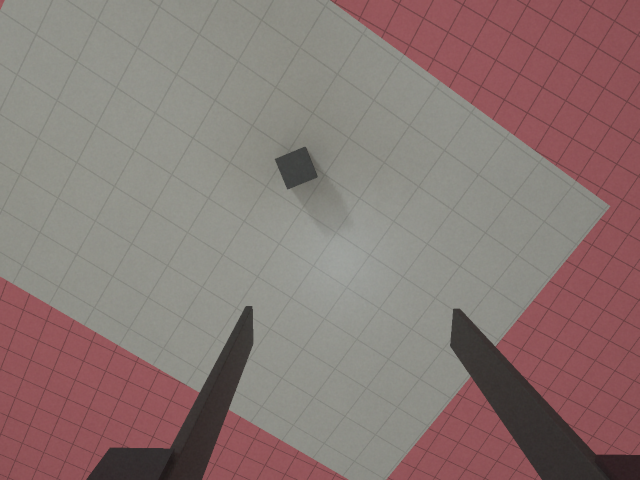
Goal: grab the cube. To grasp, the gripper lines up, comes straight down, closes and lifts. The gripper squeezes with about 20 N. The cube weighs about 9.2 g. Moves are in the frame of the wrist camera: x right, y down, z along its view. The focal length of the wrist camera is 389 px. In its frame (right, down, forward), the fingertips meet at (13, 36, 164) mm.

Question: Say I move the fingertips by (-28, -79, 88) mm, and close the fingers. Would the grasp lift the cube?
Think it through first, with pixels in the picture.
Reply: Open fingertips: (233, 172) and (362, 173)
Their height above the table: 29 mm
Way in: clear.
Between the pads: nothing. They close 7 mm short of it.
Answer: No

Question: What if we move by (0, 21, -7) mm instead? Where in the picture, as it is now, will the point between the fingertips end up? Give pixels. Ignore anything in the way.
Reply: (354, 382)

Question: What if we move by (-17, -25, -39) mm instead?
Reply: (309, 275)

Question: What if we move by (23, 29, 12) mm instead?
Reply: (401, 384)

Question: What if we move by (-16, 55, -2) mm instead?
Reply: (315, 459)
